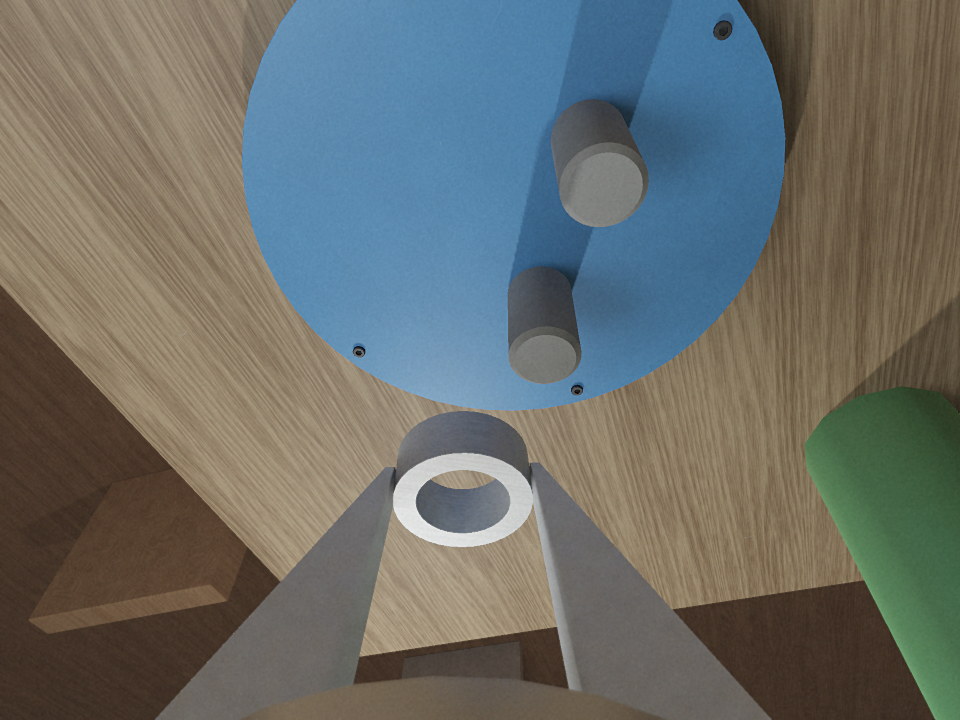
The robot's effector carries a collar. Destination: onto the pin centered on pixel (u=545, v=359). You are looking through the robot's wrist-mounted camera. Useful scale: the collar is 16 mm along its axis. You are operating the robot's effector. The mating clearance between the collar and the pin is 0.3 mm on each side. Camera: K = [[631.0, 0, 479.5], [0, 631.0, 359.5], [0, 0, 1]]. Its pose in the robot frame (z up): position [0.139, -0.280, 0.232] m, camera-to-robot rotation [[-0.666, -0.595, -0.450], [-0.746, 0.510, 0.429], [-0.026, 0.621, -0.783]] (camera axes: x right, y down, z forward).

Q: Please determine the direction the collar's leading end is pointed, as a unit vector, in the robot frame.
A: [0.01, 0.06, -1.00]
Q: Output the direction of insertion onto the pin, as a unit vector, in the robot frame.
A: [0.00, 0.00, -1.00]
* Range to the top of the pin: 21.6 cm
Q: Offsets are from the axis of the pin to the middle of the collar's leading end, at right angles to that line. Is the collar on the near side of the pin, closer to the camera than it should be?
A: No
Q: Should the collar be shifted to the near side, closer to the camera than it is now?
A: Yes
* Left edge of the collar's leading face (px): x=398, y=461
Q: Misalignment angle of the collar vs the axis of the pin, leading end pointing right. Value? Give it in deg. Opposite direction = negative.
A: -3
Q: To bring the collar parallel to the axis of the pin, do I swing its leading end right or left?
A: Right
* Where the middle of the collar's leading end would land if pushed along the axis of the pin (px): x=468, y=366
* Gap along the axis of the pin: 43.0 mm
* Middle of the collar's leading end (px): x=462, y=459
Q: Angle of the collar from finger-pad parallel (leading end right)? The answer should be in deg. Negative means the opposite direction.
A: 0
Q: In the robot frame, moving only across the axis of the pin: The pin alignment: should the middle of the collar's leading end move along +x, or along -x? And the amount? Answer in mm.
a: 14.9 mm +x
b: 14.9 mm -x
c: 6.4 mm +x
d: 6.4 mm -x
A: b
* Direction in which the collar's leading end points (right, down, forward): [-0.02, -0.60, 0.80]
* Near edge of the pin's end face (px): x=546, y=335
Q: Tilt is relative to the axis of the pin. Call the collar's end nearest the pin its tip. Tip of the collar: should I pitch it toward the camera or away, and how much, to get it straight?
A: Toward, 2°
